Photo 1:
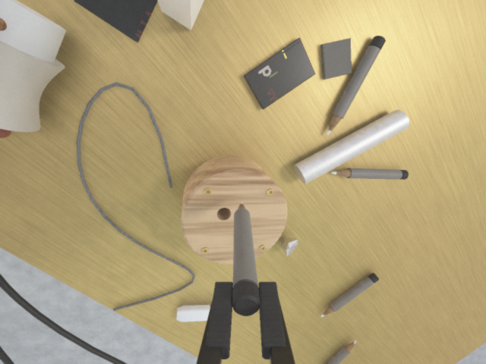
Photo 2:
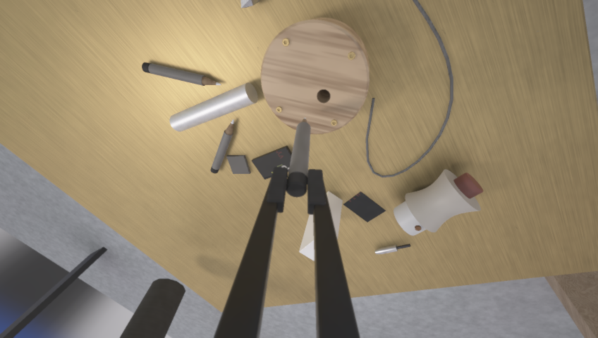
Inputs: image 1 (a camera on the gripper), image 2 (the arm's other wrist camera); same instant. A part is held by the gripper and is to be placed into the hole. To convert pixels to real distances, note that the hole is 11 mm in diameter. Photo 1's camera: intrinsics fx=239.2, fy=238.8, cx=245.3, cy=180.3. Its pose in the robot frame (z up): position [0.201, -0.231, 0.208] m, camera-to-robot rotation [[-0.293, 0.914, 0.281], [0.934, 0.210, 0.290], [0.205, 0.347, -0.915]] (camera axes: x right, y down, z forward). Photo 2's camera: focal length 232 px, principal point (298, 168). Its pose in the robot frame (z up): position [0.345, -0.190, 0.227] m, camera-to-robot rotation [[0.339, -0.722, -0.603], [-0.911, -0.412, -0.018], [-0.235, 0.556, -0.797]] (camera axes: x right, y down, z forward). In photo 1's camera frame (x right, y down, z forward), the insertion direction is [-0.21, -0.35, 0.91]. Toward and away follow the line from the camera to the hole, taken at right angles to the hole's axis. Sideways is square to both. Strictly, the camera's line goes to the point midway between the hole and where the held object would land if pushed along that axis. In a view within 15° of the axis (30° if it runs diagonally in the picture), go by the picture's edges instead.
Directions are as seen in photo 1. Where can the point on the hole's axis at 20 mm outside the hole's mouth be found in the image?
(227, 227)
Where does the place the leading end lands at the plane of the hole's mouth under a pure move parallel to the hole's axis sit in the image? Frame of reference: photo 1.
(238, 195)
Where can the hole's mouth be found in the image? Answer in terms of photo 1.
(224, 214)
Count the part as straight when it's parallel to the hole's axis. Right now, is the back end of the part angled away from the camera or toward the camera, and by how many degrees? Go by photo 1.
Toward the camera, 3 degrees
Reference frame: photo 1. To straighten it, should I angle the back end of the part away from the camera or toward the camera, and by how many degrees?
Away from the camera, 3 degrees
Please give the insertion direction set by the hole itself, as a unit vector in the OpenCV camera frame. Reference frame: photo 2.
[0.24, -0.56, 0.80]
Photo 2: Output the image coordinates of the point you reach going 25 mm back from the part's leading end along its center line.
(303, 132)
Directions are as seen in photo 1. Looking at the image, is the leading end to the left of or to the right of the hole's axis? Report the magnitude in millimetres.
15 mm right
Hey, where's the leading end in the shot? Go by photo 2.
(304, 118)
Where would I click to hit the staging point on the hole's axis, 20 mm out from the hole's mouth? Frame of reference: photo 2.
(319, 104)
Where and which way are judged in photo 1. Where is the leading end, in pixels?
(241, 202)
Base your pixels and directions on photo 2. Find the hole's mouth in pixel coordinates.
(323, 96)
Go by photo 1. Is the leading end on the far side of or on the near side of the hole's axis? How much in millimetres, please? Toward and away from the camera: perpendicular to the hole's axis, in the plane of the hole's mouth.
11 mm to the near side
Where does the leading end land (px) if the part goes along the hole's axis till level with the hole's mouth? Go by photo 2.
(308, 112)
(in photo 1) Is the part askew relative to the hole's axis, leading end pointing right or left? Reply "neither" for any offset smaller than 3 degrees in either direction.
right
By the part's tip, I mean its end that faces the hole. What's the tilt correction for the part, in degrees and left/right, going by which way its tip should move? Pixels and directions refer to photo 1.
9° left
